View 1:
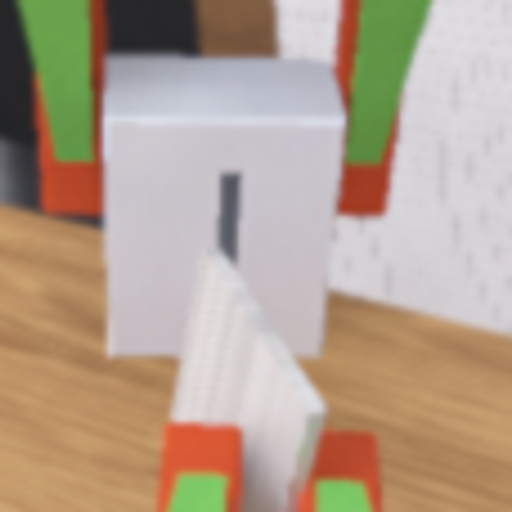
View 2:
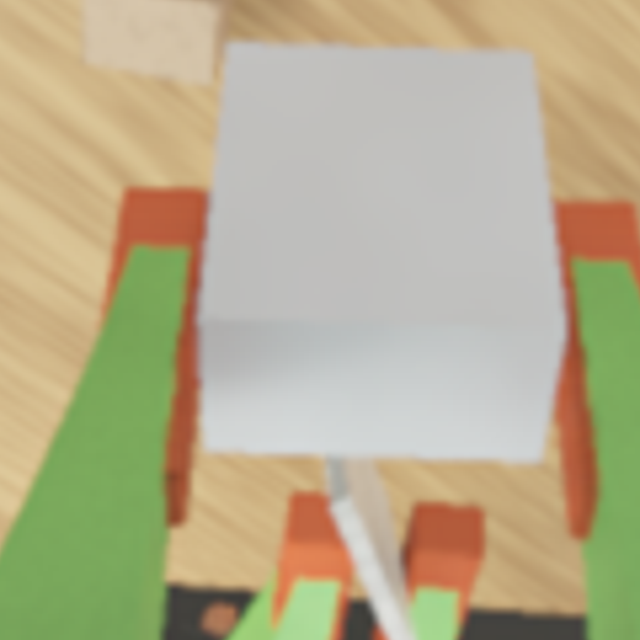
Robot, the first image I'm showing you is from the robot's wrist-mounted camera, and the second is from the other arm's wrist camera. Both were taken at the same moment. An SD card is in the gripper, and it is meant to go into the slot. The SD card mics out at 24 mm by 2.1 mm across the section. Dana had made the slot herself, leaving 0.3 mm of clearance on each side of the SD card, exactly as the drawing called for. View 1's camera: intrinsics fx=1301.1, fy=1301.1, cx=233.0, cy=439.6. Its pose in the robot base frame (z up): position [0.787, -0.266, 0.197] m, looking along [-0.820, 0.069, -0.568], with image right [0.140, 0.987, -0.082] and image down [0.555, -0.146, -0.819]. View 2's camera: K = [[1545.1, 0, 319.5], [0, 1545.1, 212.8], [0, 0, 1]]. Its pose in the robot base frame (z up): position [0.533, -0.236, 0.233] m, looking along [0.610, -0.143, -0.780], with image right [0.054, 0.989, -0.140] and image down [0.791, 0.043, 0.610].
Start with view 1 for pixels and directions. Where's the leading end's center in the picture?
(194, 335)
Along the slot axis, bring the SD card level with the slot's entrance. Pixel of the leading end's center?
(189, 254)
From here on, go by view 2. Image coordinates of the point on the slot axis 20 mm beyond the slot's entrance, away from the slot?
(372, 426)
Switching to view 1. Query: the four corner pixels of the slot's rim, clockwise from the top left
(220, 172), (241, 172), (233, 331), (214, 331)
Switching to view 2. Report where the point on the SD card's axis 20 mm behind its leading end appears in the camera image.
(371, 522)
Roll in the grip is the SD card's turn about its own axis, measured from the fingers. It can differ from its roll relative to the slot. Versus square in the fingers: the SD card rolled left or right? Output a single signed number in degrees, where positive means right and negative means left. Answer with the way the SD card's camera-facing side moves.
8
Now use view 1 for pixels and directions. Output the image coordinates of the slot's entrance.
(227, 255)
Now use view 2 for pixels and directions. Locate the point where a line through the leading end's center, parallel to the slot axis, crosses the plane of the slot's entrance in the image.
(330, 298)
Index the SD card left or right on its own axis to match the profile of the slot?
left
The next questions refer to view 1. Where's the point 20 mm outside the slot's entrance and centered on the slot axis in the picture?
(236, 345)
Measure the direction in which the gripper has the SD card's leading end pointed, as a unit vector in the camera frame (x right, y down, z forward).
[-0.34, -0.61, 0.72]
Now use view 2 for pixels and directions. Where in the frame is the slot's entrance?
(381, 299)
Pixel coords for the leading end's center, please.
(326, 414)
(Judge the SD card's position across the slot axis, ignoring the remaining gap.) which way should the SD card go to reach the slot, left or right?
right
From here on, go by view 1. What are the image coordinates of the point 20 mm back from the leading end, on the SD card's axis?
(251, 434)
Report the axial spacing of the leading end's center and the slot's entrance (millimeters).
18.0 mm
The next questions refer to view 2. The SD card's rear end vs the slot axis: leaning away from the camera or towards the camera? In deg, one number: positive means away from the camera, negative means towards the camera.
0
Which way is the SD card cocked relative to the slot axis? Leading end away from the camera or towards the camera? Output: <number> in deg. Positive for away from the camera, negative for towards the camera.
0
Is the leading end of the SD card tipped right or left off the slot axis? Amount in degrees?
left, 16 deg
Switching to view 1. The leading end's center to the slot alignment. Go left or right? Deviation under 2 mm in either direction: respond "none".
right
